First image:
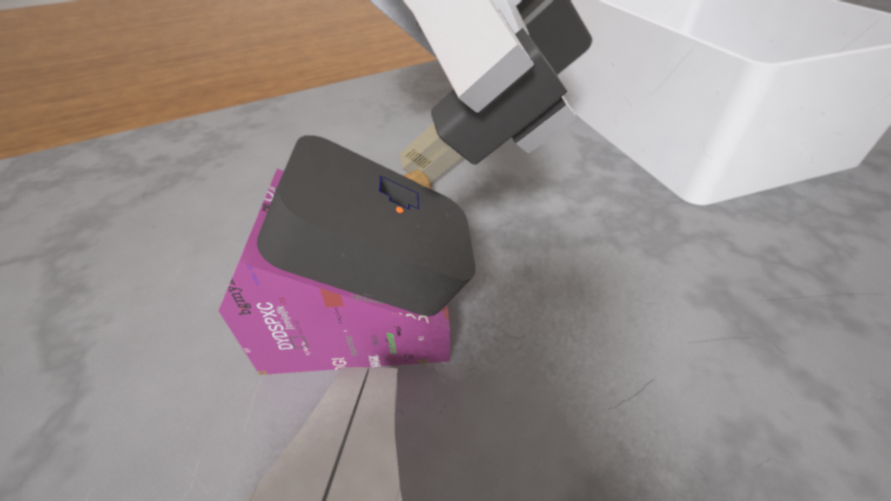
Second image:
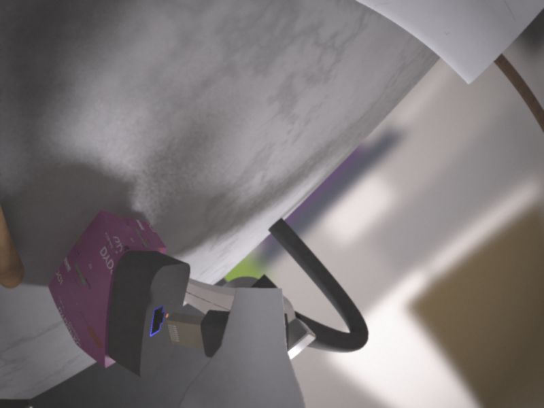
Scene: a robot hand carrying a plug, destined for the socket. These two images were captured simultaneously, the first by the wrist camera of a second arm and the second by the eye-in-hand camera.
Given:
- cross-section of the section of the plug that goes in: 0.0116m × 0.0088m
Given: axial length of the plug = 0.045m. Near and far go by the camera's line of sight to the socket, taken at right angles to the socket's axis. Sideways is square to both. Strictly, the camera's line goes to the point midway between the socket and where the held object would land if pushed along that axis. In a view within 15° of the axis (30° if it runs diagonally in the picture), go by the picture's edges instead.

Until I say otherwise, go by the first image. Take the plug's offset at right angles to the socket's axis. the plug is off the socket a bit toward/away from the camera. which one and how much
away, 2 mm
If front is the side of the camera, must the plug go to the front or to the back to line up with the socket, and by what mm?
To the front, 2 mm.
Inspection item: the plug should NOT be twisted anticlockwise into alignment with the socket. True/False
True
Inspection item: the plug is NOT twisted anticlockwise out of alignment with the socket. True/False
False
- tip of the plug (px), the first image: [414, 171]
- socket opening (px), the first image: [399, 192]
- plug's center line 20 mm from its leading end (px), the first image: [466, 127]
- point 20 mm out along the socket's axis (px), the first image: [434, 140]
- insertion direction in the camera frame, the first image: [-0.54, 0.63, 0.55]
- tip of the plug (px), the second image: [171, 328]
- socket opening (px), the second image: [156, 320]
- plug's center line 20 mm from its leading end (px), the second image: [219, 334]
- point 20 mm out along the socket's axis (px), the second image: [199, 339]
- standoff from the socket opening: 8 mm
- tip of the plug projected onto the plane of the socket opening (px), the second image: [155, 320]
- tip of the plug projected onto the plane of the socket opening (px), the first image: [401, 190]
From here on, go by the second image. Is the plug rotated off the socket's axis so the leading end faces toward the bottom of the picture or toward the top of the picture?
down
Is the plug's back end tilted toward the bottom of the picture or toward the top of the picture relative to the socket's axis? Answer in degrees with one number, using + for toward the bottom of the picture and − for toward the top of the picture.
-14
